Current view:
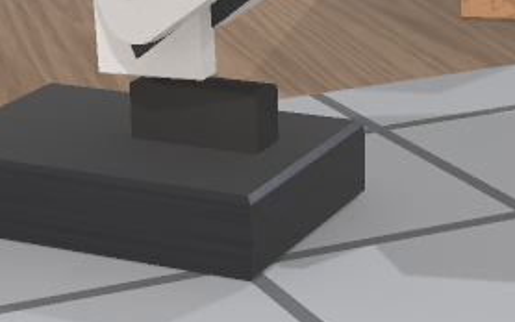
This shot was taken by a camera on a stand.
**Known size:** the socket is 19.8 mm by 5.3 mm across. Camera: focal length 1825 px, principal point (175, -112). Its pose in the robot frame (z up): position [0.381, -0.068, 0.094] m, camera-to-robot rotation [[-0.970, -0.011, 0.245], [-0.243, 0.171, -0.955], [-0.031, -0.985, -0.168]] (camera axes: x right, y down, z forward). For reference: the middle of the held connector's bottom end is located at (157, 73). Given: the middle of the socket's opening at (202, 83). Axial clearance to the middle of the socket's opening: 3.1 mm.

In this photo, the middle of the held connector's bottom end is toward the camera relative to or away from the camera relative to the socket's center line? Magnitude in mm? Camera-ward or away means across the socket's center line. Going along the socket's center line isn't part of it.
Toward, 4.3 mm
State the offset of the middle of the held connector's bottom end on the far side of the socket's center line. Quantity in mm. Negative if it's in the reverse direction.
-4.3
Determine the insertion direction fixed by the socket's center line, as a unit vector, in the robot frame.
[0.00, 0.00, -1.00]
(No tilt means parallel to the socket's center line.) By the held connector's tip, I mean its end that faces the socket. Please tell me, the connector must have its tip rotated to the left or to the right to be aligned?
To the left.
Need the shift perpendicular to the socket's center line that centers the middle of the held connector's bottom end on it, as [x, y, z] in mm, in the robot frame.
[-6.0, -6.0, 0.0]
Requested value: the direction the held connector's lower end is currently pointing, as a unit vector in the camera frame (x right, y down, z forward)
[0.07, 0.99, 0.15]
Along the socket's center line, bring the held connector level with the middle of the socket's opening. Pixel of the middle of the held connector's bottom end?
(157, 92)
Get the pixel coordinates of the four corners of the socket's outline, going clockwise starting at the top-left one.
(142, 81), (157, 73), (264, 85), (250, 94)
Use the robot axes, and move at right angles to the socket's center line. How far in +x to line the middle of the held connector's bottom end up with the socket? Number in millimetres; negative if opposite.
-6.0
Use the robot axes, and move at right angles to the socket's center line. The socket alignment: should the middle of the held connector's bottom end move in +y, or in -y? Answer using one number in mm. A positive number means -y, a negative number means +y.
6.0
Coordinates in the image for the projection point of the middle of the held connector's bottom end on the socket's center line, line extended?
(202, 65)
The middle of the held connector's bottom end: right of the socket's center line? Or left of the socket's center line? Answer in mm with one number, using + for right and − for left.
-7.3
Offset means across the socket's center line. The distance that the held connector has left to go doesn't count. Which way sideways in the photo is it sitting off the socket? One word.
left
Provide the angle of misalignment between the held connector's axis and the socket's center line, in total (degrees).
2°
